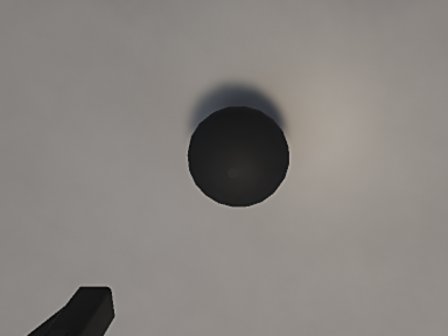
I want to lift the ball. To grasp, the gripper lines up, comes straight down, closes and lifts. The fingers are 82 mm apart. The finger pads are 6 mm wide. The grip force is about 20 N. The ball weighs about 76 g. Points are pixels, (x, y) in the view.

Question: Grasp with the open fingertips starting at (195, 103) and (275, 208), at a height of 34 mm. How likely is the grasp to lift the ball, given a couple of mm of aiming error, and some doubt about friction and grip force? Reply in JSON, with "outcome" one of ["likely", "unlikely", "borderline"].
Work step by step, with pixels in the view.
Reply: Way in: clear.
The fingers overlap it by 28 mm from their tips.
Width at the pads: 61 mm
Once gripped, the pads press on it about 10° from head-on.
Weight: about 76 g
Center of mass: (239, 156), 1 mm horizontally from the middle of where it's gripped
The pads can hold that.
Answer: {"outcome": "likely"}
